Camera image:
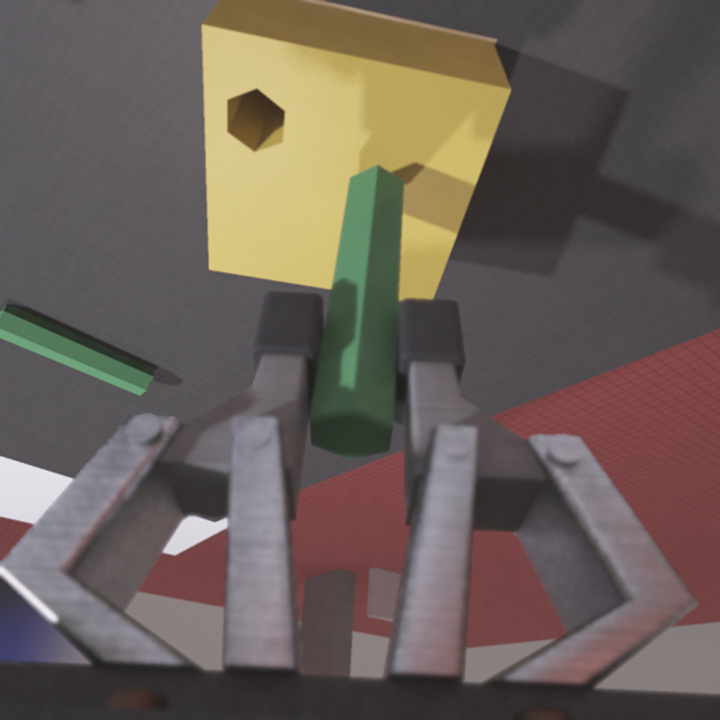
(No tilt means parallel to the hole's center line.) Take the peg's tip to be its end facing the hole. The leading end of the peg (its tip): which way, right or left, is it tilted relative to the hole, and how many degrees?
Right, 2°
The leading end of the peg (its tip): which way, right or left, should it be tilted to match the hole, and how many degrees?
Left, 2°
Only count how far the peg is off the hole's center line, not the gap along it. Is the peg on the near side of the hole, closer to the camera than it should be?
No
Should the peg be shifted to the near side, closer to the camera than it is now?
Yes
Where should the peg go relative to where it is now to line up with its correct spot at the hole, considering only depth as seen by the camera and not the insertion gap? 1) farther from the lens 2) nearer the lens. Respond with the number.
2
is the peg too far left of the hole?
no
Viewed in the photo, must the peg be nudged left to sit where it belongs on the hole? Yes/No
Yes
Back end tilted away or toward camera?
away
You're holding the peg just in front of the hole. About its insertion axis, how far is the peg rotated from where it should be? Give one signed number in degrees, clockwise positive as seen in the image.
-8°
